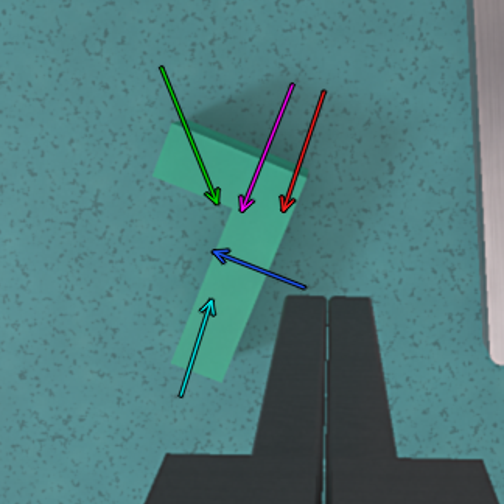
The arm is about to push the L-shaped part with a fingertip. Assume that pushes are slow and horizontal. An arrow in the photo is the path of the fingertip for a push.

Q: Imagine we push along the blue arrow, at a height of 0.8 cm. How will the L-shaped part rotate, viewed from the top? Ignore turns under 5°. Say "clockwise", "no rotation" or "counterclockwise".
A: clockwise
